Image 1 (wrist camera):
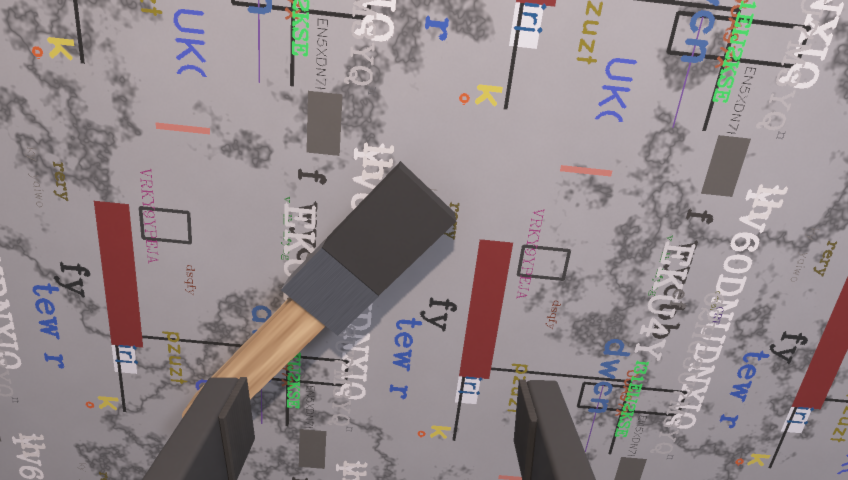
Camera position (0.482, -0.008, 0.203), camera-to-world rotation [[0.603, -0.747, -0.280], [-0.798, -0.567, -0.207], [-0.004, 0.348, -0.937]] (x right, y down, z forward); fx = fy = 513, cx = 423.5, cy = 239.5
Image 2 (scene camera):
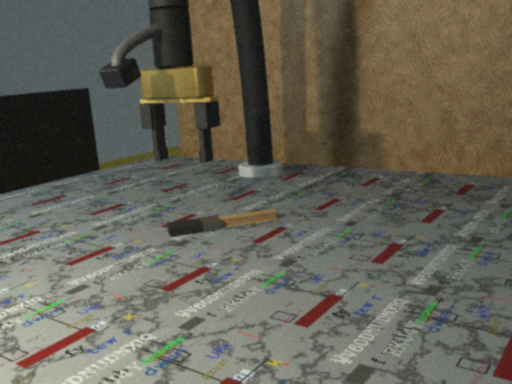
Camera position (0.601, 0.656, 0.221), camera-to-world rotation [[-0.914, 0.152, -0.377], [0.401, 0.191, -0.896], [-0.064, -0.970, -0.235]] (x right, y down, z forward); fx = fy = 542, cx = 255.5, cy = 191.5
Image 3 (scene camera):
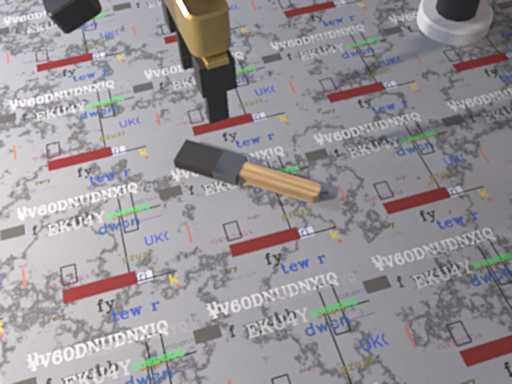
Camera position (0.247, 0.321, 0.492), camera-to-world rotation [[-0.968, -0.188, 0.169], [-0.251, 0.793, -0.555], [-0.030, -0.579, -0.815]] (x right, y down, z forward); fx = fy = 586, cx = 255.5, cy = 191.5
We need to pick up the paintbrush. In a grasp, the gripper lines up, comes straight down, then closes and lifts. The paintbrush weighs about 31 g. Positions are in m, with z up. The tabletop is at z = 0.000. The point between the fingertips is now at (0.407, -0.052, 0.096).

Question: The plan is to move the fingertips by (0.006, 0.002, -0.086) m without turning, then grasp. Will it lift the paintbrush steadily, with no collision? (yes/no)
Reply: no

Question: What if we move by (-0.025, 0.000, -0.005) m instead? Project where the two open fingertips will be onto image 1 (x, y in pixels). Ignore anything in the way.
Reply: (211, 454) and (453, 456)

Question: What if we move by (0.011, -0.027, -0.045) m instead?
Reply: (379, 341) and (576, 342)

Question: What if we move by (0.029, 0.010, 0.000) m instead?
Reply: (280, 305) and (567, 307)

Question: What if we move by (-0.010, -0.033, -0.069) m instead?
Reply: (367, 352) and (535, 354)

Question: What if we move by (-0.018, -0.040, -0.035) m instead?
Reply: (358, 433) and (552, 435)

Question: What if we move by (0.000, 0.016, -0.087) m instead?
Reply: (284, 247) and (450, 249)

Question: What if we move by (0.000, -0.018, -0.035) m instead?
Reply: (335, 365) and (541, 367)
